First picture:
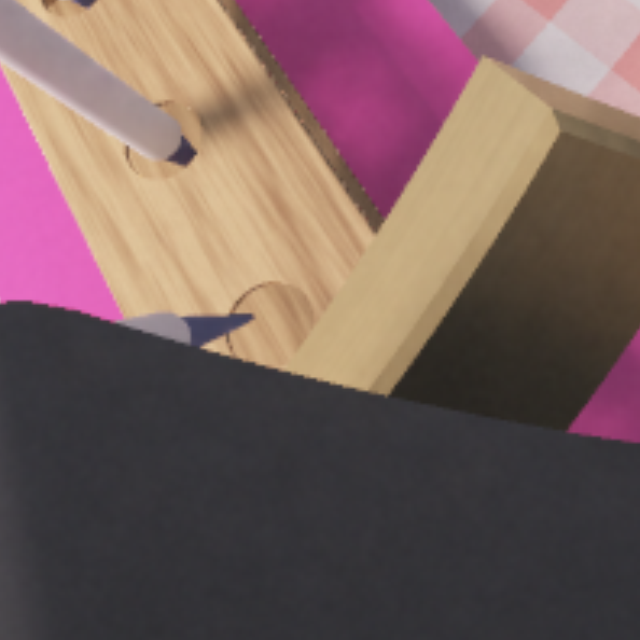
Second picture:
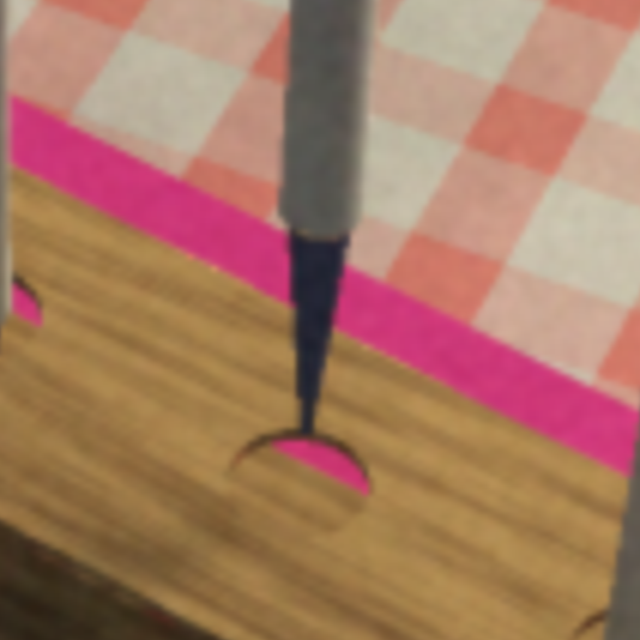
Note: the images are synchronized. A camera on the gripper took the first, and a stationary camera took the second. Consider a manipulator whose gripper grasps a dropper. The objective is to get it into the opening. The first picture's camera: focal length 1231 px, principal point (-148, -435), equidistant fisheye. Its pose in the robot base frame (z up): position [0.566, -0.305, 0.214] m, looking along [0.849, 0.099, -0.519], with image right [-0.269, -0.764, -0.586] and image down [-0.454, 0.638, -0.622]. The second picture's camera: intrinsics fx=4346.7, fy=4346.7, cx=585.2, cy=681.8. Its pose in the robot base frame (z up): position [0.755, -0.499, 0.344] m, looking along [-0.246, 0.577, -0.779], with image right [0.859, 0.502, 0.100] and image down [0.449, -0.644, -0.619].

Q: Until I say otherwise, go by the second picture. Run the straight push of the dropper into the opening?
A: No. Tilt the dropper's back end 18.1° closer to the camera, pivoting on its tip. Then push it straight in.
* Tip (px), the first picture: (250, 317)
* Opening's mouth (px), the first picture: (269, 325)
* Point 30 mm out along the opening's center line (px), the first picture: (190, 291)
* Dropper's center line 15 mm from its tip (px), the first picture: (195, 332)
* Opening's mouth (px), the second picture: (298, 483)
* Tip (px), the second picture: (305, 432)
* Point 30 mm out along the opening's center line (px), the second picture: (315, 259)
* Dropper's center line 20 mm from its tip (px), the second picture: (318, 239)
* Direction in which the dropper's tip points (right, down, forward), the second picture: [-0.09, 0.83, 0.55]
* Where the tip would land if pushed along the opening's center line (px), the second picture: (302, 483)
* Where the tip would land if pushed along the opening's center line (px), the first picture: (267, 324)
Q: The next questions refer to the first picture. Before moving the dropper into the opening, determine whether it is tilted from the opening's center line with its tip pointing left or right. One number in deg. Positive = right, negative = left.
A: 11.5
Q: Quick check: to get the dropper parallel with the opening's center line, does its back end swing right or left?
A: Right
